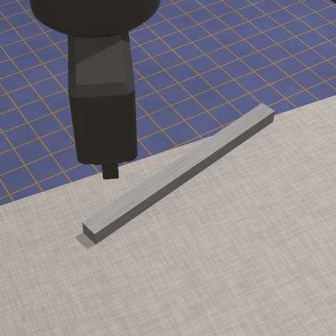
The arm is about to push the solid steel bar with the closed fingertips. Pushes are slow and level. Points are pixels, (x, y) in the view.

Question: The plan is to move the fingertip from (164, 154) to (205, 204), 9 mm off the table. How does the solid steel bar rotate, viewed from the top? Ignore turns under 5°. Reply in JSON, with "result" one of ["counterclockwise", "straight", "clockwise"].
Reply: {"result": "counterclockwise"}
